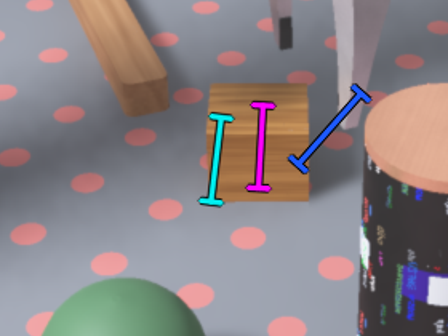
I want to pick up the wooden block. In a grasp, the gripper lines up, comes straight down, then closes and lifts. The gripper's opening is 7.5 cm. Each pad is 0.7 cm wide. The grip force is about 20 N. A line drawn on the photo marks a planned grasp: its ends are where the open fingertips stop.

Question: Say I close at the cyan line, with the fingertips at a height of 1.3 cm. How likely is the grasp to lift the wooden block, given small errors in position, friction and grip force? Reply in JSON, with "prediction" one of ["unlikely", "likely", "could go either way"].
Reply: {"prediction": "likely"}
